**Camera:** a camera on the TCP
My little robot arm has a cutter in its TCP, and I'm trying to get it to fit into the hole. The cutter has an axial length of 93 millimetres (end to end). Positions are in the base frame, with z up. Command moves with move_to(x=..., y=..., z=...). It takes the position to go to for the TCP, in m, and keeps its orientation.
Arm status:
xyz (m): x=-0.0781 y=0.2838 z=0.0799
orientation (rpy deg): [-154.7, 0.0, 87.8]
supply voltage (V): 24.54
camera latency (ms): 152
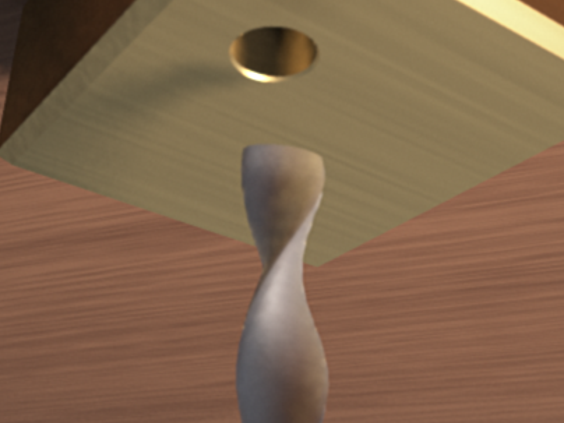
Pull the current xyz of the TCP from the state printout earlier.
x=-0.0781 y=0.2838 z=0.0799
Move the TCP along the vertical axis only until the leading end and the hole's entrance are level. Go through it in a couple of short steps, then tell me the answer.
Now at x=-0.0781 y=0.2838 z=0.0799
Move by x=0.0000 y=0.0000 z=-0.0117
x: -0.0781 + 0.0000 = -0.0781
y: 0.2838 + 0.0000 = 0.2838
z: 0.0799 - 0.0117 = 0.0682
Final answer: move_to(x=-0.0781, y=0.2838, z=0.0682)
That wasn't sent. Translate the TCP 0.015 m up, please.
move_to(x=-0.0781, y=0.2838, z=0.0949)
